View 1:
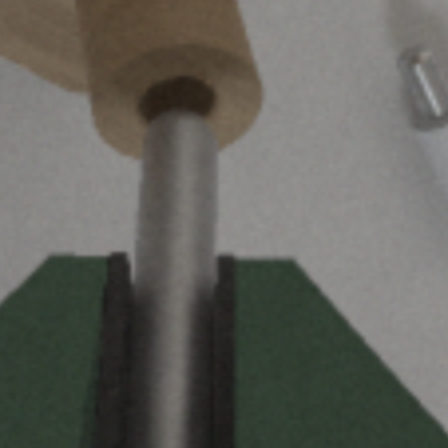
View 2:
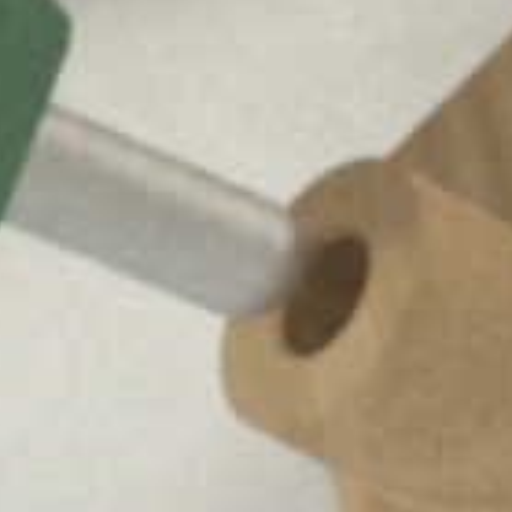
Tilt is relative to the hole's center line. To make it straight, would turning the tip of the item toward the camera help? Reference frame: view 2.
No
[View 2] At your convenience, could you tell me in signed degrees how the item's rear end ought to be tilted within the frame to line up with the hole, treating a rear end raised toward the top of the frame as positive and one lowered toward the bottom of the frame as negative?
+4°
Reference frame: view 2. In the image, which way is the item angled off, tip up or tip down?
Tip up
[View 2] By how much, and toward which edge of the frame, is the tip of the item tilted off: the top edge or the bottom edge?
4° toward the top edge
